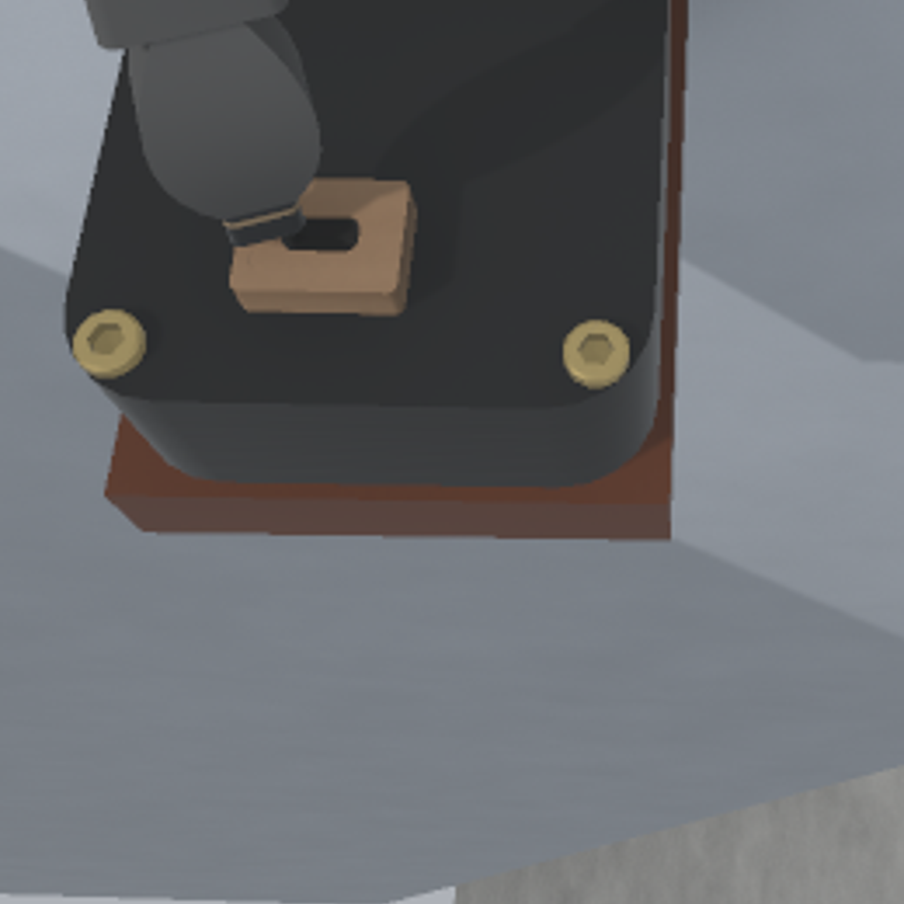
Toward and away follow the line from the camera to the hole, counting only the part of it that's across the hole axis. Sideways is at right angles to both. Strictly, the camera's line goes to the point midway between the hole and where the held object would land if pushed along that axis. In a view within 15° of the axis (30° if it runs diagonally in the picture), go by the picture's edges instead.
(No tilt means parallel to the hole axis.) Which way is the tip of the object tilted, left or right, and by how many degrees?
Left, 4 degrees
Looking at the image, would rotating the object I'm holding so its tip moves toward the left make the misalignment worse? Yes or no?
Yes
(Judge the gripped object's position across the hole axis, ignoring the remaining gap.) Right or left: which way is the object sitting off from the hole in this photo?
left
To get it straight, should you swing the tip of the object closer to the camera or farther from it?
farther
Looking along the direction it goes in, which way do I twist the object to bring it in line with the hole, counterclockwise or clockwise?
Twist it 21° clockwise.
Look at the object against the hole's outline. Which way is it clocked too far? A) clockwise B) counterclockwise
B
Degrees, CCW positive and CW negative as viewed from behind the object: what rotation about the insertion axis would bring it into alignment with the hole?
-21°
